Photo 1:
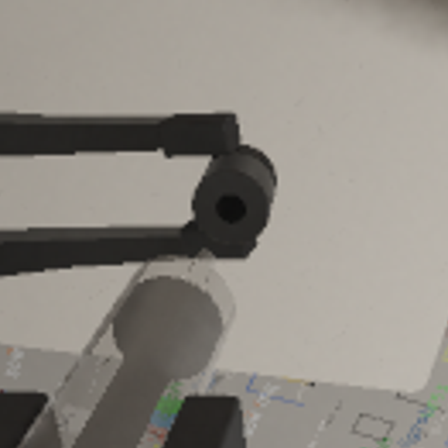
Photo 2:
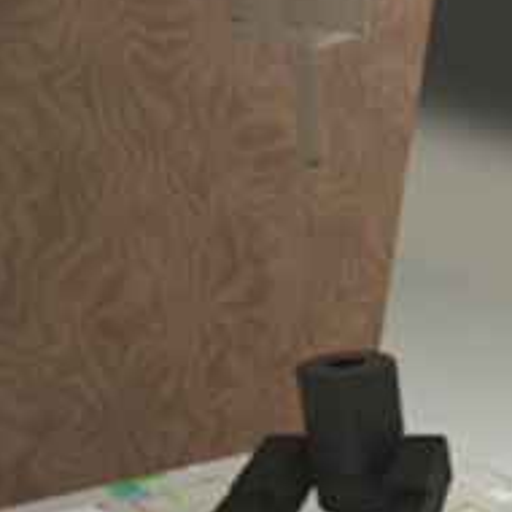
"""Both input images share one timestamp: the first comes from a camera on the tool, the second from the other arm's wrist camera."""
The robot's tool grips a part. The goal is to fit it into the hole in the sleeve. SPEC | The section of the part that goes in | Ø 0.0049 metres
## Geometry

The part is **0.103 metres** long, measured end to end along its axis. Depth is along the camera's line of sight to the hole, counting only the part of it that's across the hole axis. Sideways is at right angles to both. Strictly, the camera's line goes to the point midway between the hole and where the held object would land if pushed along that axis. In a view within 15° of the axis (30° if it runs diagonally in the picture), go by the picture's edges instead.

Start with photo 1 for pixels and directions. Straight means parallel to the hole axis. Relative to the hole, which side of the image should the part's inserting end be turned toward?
Left
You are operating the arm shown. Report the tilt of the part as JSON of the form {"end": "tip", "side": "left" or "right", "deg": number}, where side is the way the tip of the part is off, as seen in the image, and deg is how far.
{"end": "tip", "side": "right", "deg": 4}
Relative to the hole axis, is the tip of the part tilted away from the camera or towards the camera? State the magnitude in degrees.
8° towards
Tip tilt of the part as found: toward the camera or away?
As found, the tip is tilted 8° toward the camera.
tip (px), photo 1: (206, 258)
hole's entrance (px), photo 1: (231, 208)
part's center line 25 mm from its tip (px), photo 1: (176, 314)
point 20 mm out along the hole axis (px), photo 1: (222, 233)
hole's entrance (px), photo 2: (346, 363)
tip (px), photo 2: (314, 163)
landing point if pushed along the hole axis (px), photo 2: (344, 365)
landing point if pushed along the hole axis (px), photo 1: (225, 209)
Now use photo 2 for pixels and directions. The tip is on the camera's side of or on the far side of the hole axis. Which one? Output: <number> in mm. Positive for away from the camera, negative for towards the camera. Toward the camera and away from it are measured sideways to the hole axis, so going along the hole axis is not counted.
-1
